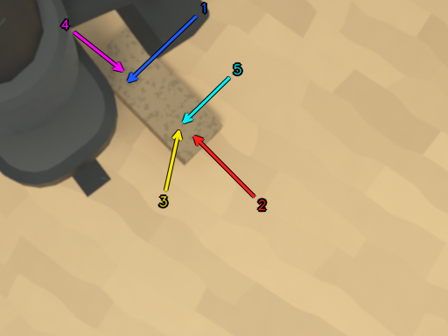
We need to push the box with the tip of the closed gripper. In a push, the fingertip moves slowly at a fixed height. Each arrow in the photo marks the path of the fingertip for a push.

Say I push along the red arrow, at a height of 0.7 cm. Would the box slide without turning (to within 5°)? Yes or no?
Yes
